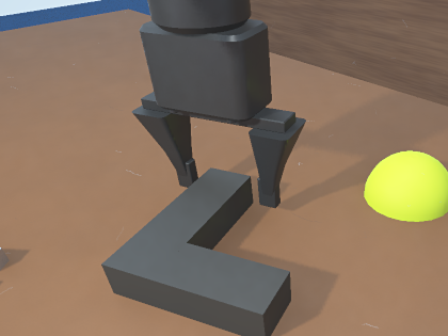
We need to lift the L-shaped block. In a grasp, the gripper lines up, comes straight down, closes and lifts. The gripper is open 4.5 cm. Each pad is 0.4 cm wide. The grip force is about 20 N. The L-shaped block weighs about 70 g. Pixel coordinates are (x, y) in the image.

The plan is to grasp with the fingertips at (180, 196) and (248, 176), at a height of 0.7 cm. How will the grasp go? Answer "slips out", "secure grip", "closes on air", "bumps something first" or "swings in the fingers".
slips out
